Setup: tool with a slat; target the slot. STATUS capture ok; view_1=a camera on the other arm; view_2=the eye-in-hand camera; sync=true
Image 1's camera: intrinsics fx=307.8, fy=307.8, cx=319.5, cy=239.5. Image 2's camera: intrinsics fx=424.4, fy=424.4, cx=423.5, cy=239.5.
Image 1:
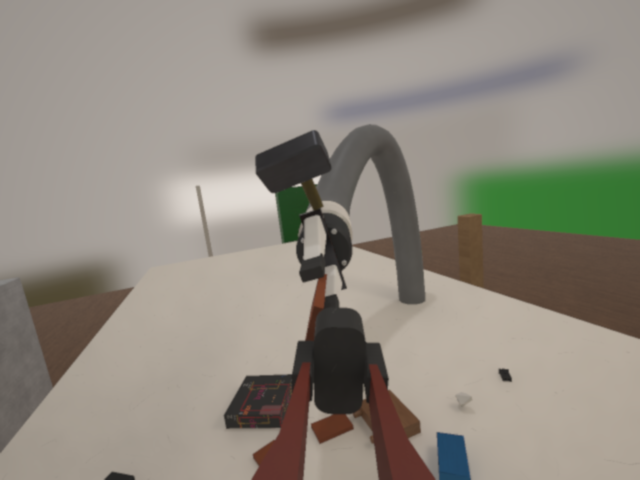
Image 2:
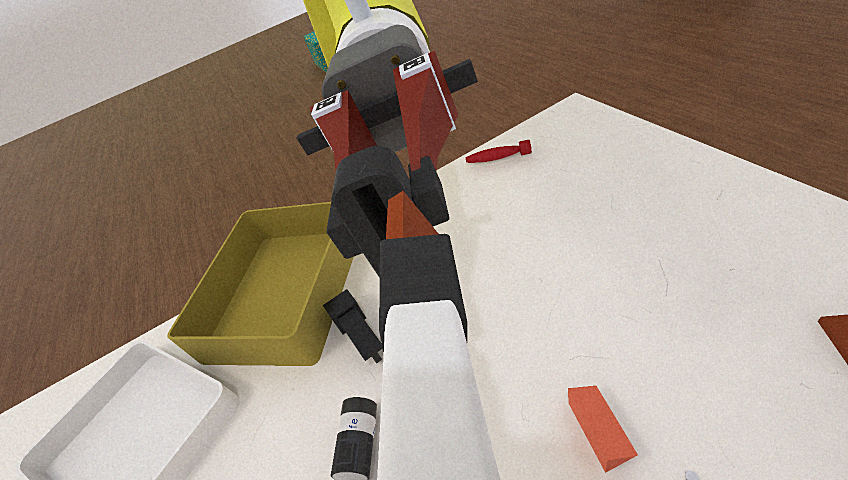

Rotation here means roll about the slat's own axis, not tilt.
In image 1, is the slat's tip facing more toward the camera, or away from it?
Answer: toward
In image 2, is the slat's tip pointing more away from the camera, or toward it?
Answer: away
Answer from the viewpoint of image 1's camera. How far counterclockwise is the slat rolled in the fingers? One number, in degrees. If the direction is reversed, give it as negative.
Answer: -31
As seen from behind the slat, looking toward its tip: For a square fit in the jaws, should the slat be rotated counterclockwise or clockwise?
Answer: clockwise
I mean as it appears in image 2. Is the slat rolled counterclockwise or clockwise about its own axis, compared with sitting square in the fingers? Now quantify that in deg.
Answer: 31 deg counterclockwise
